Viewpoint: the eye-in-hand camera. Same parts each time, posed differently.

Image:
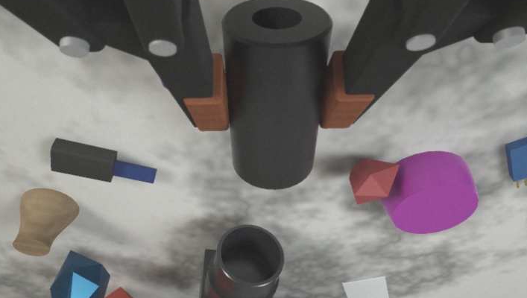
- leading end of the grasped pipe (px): [272, 158]
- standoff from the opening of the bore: 66.2 mm

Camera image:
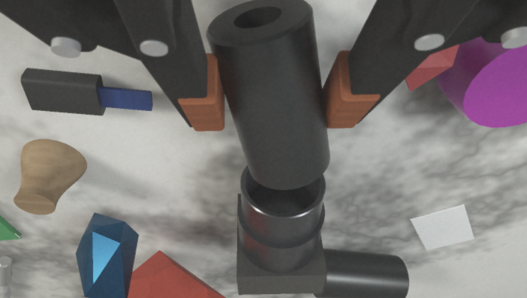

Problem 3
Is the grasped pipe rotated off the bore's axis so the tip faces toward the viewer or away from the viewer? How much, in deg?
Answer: toward, 5.1°
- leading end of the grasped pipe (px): [288, 159]
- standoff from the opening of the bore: 15.3 mm

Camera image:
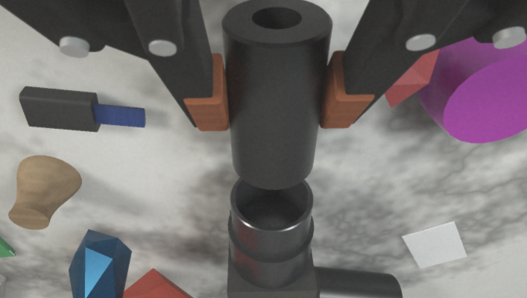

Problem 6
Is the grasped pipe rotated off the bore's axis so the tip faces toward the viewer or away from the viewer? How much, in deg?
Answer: 0.0°
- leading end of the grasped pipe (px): [272, 158]
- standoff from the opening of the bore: 21.3 mm

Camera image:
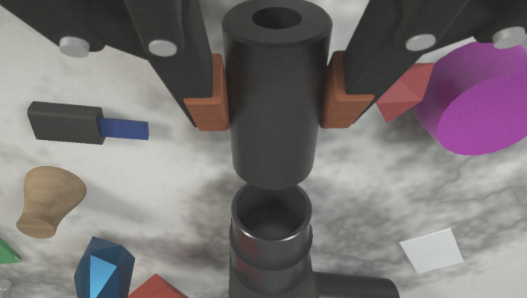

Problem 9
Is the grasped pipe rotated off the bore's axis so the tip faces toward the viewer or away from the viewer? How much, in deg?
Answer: 0.0°
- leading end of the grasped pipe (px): [272, 158]
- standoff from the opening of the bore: 27.9 mm

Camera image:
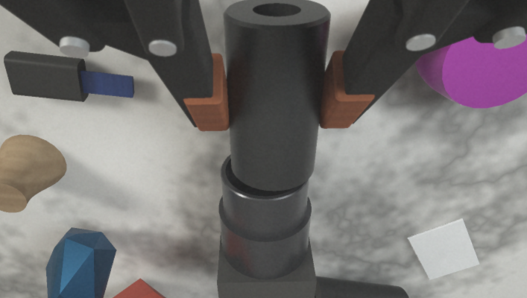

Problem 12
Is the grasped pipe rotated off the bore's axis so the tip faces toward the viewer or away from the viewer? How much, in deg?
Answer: toward, 0.5°
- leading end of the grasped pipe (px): [272, 163]
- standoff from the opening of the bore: 6.6 mm
